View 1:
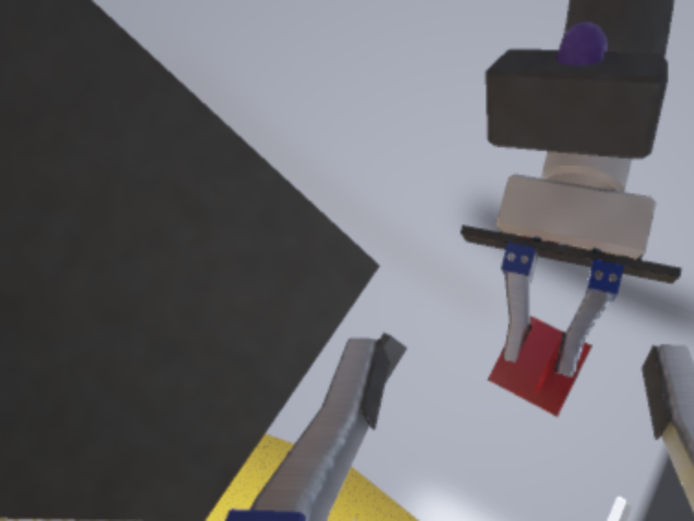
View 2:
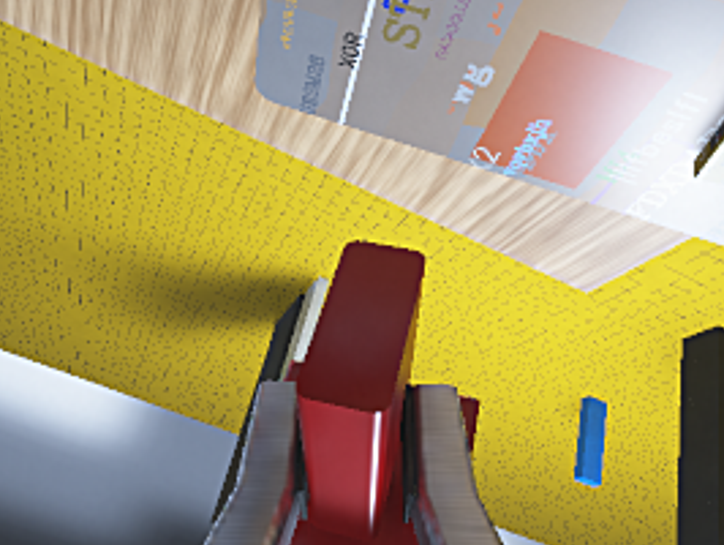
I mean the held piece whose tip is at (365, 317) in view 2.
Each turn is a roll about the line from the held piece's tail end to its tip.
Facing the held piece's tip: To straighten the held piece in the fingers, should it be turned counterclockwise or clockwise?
counterclockwise
